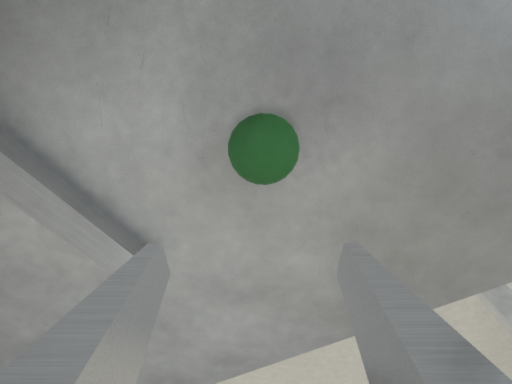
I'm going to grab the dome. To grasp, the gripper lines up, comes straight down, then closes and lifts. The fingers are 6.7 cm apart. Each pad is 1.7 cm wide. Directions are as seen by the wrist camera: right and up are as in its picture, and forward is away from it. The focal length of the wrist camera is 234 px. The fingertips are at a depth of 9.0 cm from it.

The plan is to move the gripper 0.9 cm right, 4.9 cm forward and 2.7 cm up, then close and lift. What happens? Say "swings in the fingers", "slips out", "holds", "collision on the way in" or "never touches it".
slips out
